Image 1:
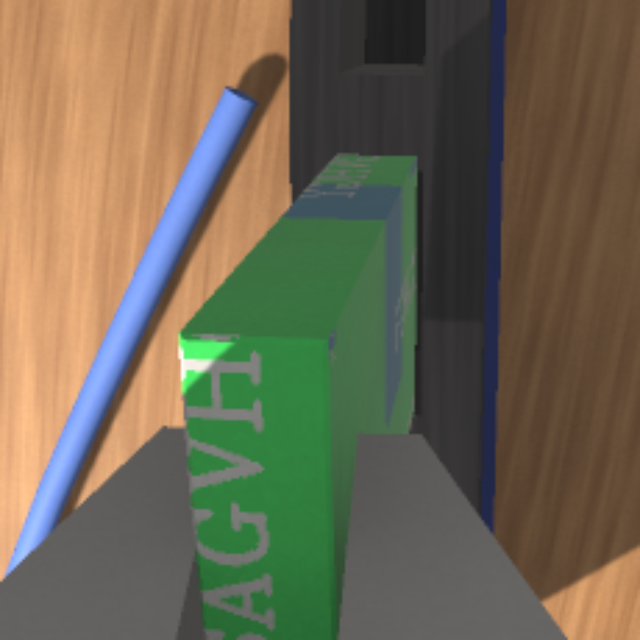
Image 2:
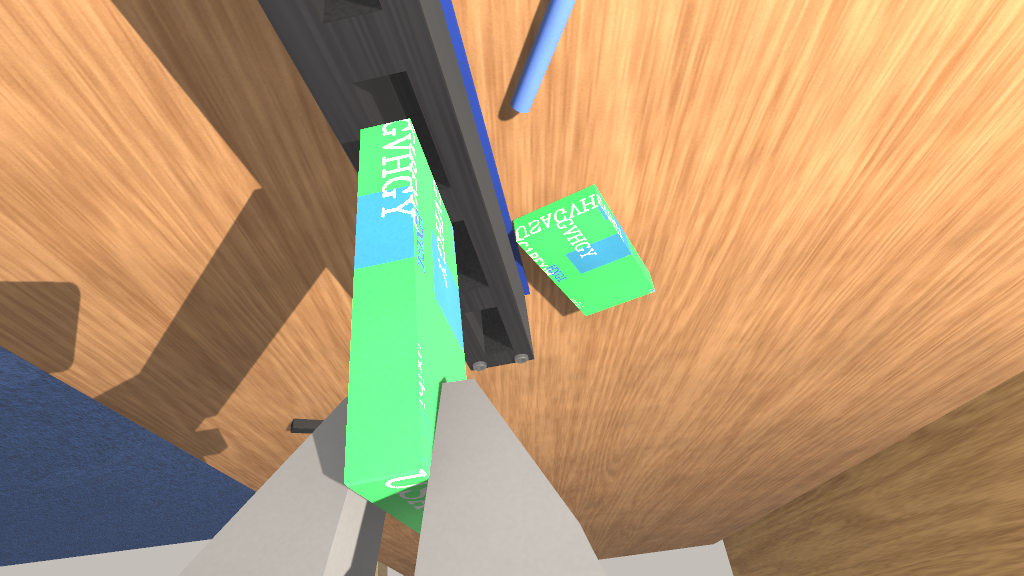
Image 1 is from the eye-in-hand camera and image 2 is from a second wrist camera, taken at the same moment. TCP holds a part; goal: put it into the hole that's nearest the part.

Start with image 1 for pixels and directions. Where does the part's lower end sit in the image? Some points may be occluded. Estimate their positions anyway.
(376, 283)
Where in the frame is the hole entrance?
(380, 295)
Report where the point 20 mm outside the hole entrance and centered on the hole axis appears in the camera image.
(367, 330)
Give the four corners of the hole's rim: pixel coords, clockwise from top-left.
(339, 169), (423, 170), (421, 415), (341, 412)
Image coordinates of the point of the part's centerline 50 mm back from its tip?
(321, 416)
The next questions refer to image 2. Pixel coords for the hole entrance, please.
(406, 141)
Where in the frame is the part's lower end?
(411, 182)
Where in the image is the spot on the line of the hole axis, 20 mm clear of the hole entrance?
(408, 199)
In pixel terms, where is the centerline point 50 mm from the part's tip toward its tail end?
(417, 355)
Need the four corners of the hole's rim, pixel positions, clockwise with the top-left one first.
(351, 83), (406, 70), (451, 188), (407, 197)
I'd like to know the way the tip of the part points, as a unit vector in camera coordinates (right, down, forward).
[-0.13, -0.80, 0.58]
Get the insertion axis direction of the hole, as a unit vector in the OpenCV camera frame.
[-0.12, -0.83, 0.54]
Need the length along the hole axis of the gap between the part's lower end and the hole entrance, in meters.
0.0102 m
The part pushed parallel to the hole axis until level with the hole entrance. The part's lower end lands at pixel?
(411, 154)
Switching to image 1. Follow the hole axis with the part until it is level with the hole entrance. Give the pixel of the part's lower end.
(383, 267)
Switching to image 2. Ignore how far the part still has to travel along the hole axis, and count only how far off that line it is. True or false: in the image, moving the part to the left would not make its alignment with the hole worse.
True
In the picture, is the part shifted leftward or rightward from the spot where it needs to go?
It's shifted rightward.
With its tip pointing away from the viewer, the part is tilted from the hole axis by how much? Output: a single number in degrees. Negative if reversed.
3
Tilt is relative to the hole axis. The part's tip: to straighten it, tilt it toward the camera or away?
Toward, by 3°.
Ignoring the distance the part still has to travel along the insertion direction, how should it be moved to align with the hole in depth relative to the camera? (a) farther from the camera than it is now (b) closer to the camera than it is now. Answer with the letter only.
b
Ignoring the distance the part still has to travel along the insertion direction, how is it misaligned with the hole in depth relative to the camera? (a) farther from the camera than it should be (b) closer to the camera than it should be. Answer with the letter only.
a
